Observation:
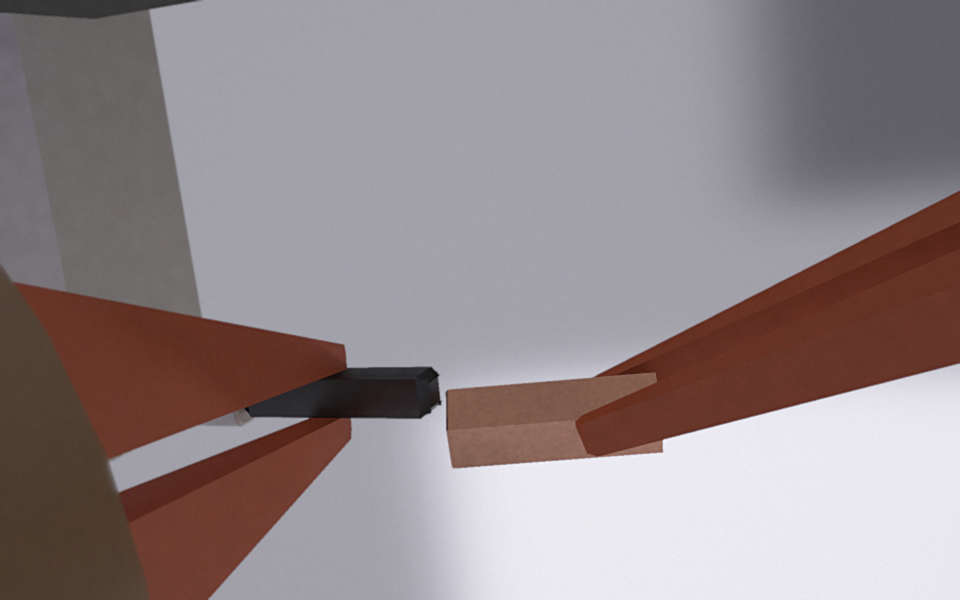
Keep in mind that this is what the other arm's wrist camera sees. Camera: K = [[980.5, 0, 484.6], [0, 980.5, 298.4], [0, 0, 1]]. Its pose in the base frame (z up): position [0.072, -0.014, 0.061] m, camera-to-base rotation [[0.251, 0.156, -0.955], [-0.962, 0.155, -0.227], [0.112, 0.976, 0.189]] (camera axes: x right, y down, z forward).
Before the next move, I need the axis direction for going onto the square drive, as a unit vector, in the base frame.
[-0.57, 0.82, 0.00]
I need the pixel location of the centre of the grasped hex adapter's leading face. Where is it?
(451, 428)
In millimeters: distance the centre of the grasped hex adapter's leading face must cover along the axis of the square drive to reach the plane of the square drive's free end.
1.9 mm
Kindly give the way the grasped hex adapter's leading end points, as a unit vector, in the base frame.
[-0.31, 0.95, -0.01]
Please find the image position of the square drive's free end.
(434, 392)
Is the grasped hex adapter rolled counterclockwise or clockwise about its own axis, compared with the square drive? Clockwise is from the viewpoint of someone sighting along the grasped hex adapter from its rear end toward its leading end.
clockwise
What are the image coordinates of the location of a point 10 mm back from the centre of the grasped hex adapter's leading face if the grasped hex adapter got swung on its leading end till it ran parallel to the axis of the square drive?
(515, 428)
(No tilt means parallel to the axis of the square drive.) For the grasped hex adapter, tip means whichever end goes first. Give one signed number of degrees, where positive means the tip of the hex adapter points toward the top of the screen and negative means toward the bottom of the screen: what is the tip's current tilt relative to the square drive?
-5
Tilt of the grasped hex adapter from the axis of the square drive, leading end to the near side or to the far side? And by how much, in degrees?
16 degrees to the near side
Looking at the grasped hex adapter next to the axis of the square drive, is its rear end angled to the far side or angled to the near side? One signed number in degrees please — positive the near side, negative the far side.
-16
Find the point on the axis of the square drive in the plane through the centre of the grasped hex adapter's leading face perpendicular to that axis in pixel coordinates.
(446, 392)
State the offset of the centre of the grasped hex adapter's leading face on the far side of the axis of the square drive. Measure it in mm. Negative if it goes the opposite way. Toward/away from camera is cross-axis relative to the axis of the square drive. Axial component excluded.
1.9
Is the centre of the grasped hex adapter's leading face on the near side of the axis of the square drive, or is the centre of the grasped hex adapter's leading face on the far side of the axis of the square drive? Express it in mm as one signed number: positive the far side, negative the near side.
1.9
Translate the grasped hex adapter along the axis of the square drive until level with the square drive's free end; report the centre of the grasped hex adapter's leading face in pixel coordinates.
(439, 427)
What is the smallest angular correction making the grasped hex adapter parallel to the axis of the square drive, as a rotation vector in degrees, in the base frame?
[0, 0, 17]
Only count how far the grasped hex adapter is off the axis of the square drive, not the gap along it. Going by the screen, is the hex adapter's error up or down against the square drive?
The error is down on the screen.
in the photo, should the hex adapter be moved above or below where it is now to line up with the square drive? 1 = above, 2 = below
1
